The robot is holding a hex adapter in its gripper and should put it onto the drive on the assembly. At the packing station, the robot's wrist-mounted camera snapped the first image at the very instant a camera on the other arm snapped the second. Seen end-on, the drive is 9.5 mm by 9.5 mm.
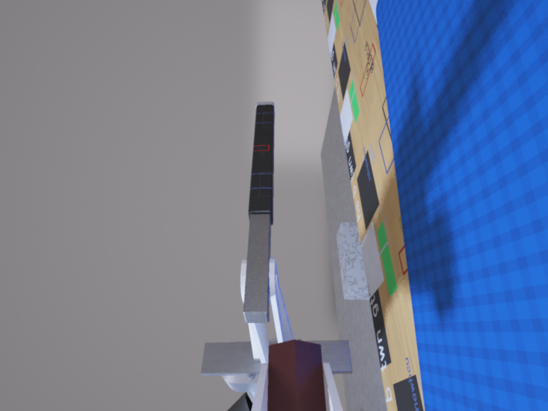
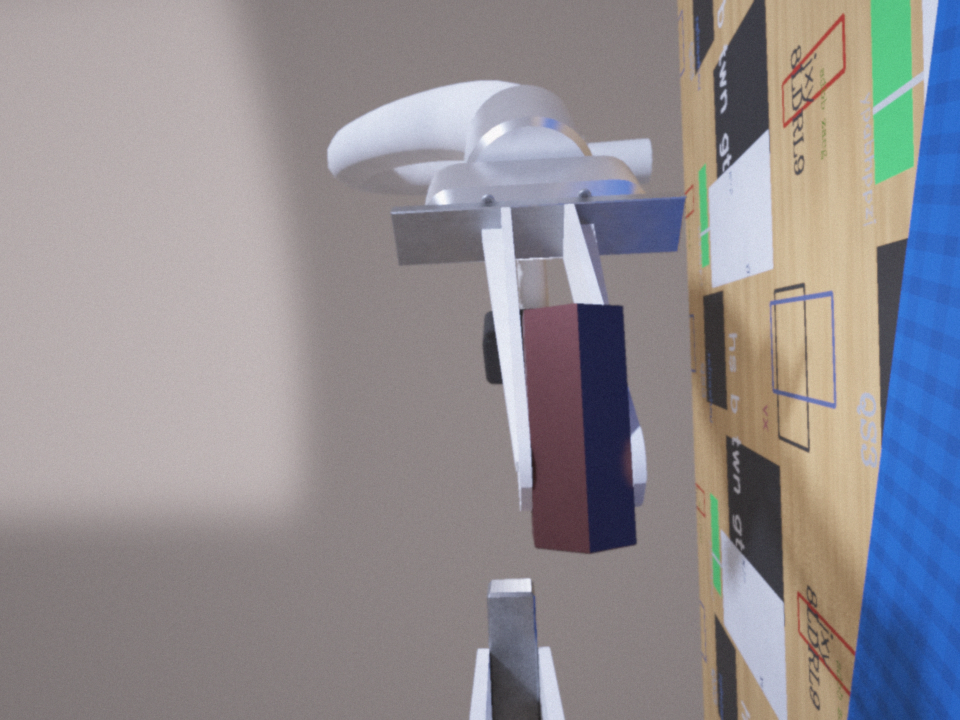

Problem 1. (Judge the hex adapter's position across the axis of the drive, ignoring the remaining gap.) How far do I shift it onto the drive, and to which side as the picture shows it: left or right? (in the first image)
15 mm to the left
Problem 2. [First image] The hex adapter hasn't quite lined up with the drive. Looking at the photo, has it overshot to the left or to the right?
It has overshot to the right.
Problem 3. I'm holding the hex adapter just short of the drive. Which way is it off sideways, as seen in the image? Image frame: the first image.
Right.
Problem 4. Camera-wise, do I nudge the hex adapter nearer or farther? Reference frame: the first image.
nearer
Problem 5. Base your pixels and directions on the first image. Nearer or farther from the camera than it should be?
farther
